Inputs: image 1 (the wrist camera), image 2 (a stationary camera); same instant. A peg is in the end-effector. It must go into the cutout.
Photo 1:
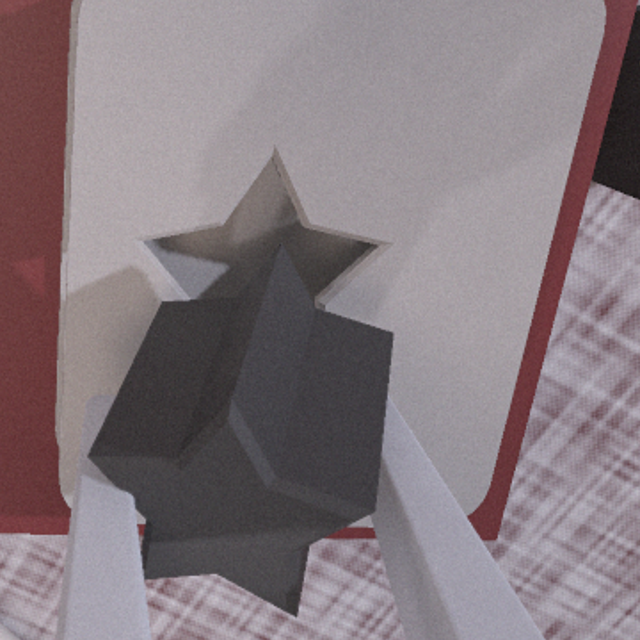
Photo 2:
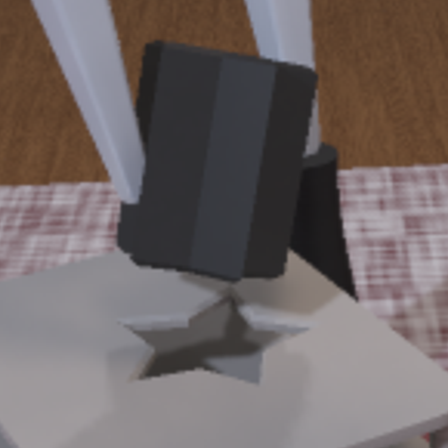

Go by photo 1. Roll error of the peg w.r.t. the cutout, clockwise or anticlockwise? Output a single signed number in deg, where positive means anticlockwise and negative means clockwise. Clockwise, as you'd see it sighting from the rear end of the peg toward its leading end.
2

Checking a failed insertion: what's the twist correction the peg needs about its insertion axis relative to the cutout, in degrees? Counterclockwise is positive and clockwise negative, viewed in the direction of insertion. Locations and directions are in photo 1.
-2°

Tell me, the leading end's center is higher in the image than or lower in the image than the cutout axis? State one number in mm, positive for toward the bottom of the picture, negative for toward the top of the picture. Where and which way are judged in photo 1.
5.9

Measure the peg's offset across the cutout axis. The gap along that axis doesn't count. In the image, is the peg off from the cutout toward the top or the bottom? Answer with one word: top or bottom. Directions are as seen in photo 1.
bottom

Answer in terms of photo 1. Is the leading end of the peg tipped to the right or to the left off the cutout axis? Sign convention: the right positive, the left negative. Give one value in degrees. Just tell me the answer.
21

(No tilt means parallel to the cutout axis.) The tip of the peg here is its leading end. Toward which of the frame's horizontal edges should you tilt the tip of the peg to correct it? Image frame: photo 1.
Toward the bottom edge

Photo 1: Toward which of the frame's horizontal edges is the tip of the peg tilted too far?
Toward the top edge

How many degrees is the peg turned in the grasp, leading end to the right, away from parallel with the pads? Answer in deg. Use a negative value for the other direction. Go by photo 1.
21
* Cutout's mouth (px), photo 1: (257, 282)
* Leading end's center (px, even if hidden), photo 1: (271, 343)
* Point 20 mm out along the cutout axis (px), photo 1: (288, 324)
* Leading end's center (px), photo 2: (194, 268)
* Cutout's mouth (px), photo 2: (211, 337)
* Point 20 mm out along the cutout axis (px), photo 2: (204, 248)
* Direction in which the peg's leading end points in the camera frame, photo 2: [-0.17, 0.96, 0.21]
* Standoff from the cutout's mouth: 13.1 mm
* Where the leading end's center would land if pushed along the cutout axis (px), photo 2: (199, 325)
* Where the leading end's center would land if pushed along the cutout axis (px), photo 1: (252, 314)
